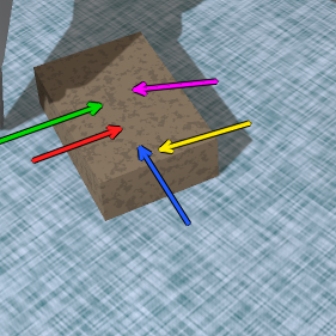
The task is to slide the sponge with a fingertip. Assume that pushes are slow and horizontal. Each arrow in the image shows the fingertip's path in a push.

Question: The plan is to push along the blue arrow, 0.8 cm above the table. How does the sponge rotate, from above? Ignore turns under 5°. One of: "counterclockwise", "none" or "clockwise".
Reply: none
